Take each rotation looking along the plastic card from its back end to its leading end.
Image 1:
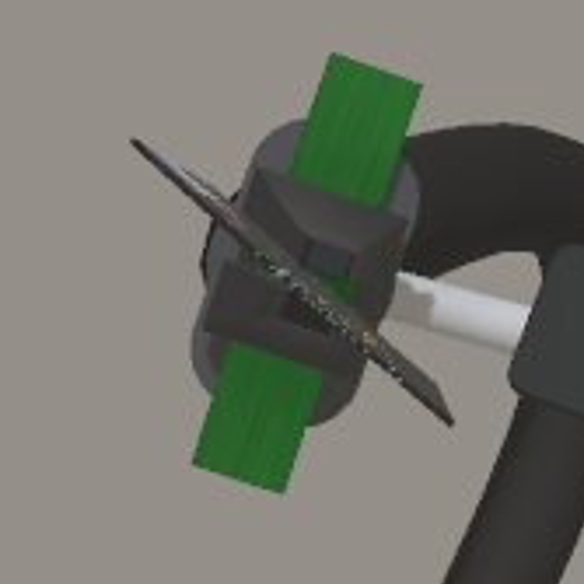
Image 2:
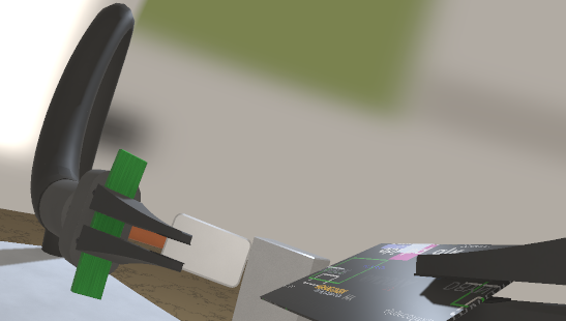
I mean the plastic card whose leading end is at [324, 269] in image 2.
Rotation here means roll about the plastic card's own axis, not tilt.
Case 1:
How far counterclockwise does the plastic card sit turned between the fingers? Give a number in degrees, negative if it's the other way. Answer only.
22
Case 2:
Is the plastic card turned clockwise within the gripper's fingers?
no
